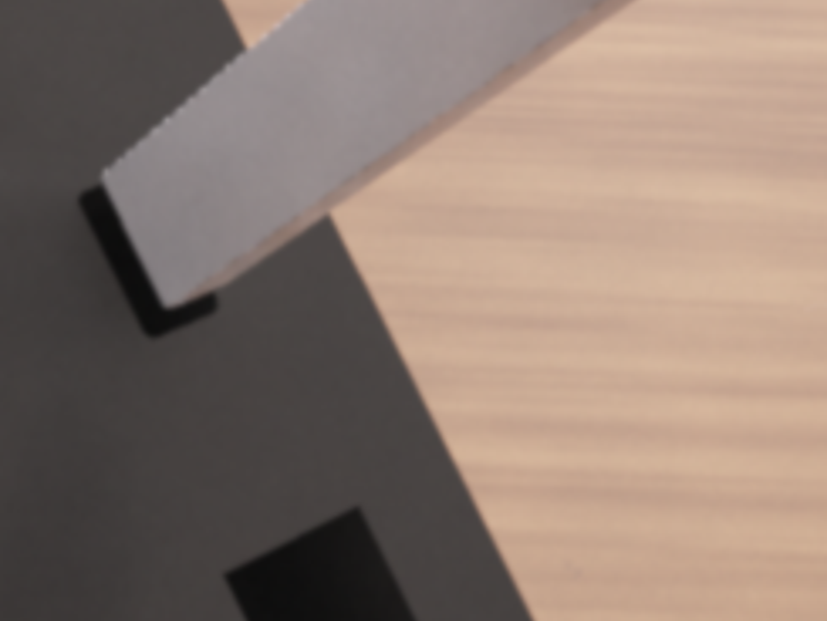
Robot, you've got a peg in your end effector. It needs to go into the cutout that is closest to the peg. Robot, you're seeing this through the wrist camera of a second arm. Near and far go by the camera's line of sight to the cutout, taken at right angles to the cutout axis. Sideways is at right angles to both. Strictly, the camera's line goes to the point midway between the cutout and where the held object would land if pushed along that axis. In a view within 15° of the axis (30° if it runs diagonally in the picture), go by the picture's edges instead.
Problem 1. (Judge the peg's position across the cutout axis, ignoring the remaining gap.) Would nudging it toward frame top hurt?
Yes
